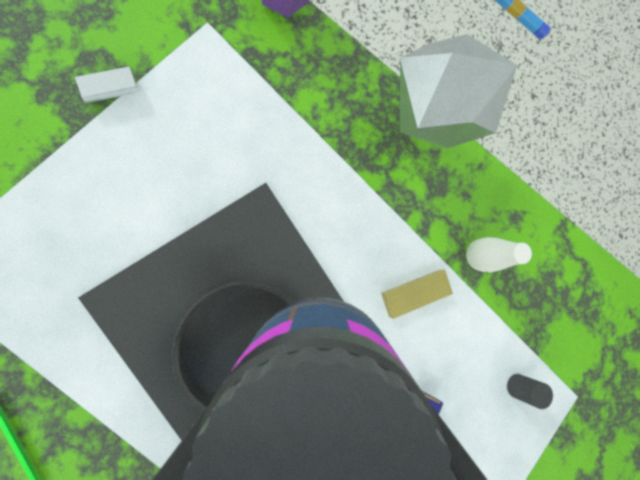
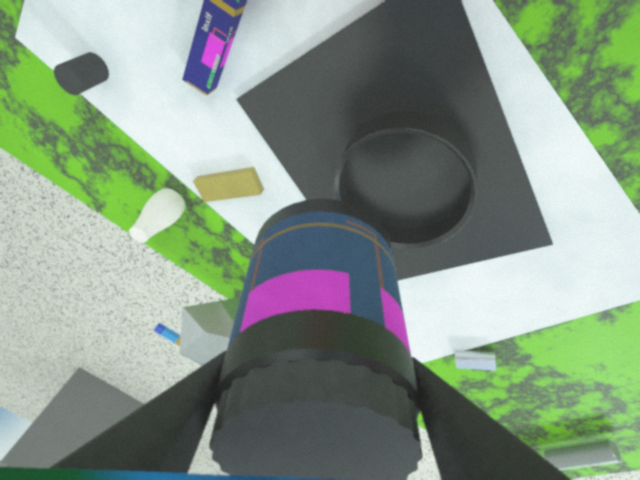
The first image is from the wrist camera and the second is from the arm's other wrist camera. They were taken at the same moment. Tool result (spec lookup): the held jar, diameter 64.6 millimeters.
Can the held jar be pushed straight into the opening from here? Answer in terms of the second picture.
Not yet. Swing the held jar's rear end 14° to the left and 6° away from the viewer, pivoting on its leading end. Move the held jar 28.9 mm to the right and 7.4 mm toward the viewer. Then slide it straight in.
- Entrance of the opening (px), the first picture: [245, 351]
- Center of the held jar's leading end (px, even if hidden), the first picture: [319, 367]
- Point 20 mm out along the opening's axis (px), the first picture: [247, 359]
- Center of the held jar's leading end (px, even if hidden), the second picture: [322, 254]
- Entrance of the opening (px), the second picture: [401, 195]
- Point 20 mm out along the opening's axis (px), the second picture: [396, 216]
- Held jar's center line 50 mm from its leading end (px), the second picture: [319, 339]
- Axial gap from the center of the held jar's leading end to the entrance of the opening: 56.2 mm
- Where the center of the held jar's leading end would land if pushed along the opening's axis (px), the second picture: [349, 191]
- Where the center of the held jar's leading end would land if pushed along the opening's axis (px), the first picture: [296, 344]

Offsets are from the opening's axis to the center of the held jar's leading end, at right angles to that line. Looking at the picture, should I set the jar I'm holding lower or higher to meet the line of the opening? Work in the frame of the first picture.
lower

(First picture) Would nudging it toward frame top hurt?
Yes
